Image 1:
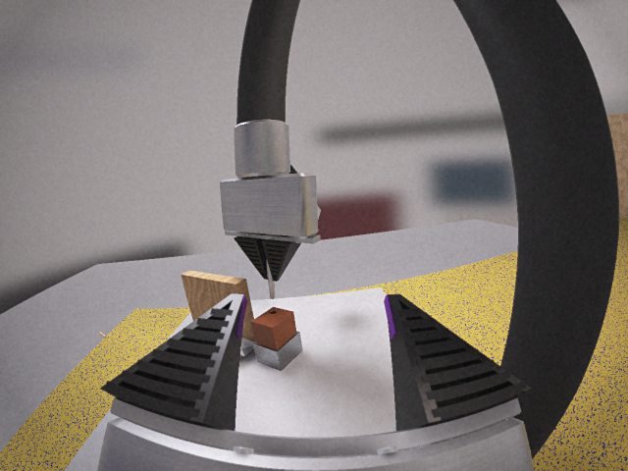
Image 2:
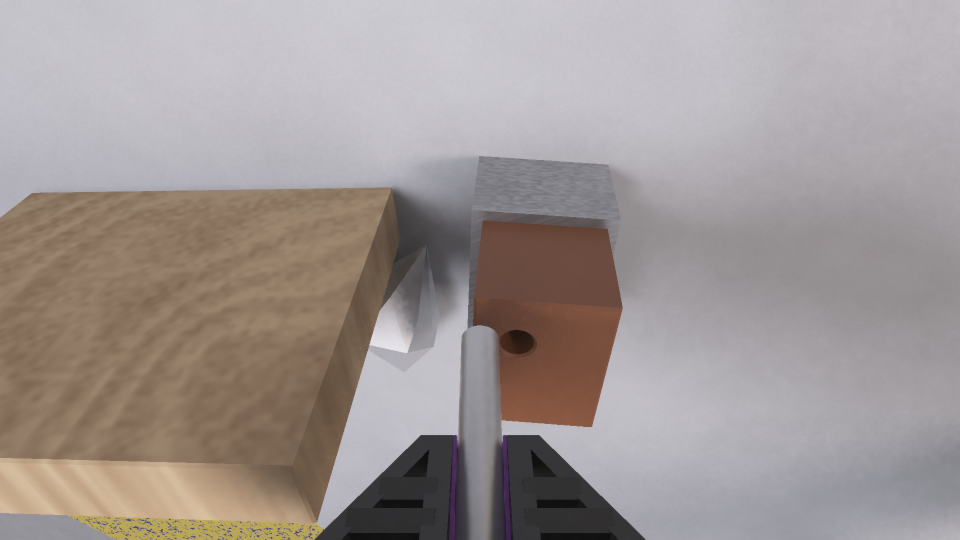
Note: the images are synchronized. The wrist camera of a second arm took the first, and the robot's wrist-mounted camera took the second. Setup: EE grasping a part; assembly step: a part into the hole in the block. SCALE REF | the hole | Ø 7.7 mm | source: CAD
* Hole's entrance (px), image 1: (272, 312)
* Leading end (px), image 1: (272, 297)
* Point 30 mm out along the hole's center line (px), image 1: (268, 289)
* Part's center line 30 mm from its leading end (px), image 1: (270, 275)
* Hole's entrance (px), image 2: (517, 344)
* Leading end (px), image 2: (480, 339)
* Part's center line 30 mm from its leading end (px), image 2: (480, 479)
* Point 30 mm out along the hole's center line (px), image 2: (514, 462)
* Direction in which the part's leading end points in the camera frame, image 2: [0.00, -0.62, 0.78]
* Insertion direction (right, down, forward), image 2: [0.06, -0.62, 0.78]
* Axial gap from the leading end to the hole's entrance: 12 mm
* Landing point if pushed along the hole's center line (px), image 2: (483, 298)
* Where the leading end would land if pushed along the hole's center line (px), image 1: (274, 306)

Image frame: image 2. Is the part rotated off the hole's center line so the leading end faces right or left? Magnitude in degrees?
Left, 3.7°

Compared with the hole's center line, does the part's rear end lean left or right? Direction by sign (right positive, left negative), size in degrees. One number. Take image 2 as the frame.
3.7

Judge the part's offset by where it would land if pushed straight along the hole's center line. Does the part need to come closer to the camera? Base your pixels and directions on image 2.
No.

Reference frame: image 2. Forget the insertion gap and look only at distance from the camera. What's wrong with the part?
Too close to the camera.
